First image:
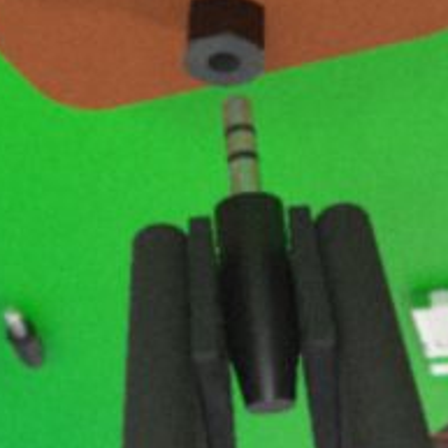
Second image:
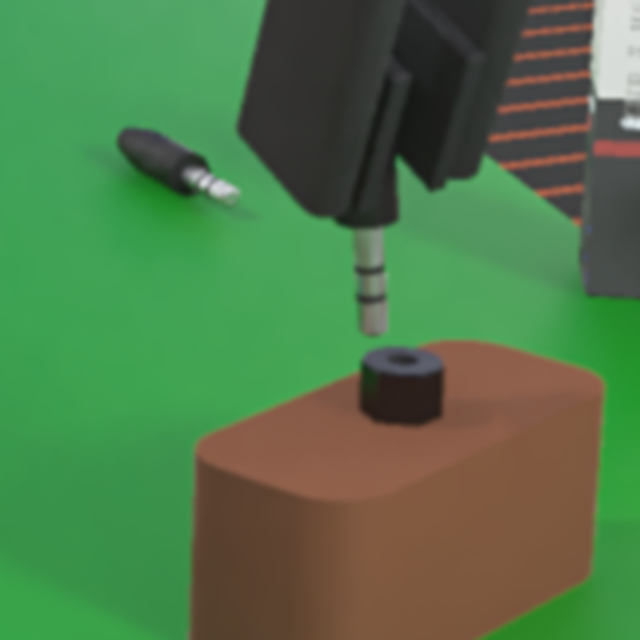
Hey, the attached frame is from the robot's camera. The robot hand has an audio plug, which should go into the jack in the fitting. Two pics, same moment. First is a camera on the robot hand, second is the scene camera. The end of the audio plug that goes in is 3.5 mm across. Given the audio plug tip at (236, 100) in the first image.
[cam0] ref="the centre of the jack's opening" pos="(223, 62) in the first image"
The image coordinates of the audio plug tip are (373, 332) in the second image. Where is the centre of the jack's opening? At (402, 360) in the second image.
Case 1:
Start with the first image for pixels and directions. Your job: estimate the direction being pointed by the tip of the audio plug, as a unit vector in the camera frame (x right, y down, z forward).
[-0.11, -0.89, 0.44]
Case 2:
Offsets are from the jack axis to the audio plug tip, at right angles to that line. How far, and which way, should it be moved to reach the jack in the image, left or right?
1.5 mm left
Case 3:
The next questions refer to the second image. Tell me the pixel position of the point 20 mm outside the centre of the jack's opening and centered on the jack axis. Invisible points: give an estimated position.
(411, 192)
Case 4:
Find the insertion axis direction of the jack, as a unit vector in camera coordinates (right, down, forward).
[-0.01, 0.97, 0.25]
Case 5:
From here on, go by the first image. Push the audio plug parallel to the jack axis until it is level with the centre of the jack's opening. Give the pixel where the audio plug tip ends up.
(236, 85)
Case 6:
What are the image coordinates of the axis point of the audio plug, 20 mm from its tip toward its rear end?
(254, 259)
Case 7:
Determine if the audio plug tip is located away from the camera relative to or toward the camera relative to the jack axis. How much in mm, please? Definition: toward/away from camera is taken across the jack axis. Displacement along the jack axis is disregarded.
4.2 mm away
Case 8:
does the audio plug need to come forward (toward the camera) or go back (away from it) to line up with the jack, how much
forward, 4.2 mm
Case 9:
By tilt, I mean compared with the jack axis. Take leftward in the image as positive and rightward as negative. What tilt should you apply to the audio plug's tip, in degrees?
-6°
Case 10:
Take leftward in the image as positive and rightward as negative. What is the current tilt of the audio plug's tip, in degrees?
6°
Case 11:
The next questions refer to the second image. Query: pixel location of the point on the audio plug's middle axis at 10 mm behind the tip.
(368, 251)
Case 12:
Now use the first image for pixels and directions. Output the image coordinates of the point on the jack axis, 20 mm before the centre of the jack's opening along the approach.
(219, 221)
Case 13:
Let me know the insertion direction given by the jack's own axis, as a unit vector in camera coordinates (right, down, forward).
[0.01, -0.89, 0.45]
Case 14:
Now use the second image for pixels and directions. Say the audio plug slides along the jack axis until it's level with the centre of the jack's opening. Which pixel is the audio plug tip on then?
(372, 350)
